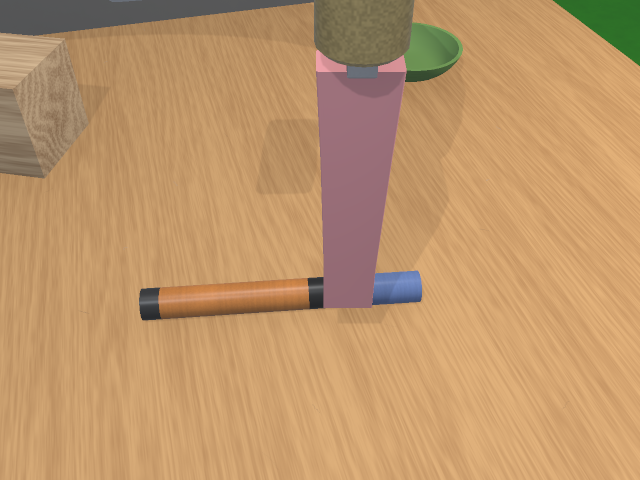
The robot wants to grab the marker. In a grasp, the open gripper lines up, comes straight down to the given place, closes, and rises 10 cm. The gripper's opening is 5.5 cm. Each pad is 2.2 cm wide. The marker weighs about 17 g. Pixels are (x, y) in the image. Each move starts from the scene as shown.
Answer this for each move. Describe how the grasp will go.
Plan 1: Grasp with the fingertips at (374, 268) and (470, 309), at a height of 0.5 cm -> It slips out as the fingers close.
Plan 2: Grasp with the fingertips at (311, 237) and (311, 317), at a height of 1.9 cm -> The fingers miss it, and close on air.
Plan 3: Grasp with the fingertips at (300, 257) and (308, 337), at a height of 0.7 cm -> It's held firmly, and lifts cleanly.
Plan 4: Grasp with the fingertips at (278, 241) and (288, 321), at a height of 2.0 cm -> The fingers miss it, and close on air.
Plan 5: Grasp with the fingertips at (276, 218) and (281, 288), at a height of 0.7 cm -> A finger hits the marker on the way in.
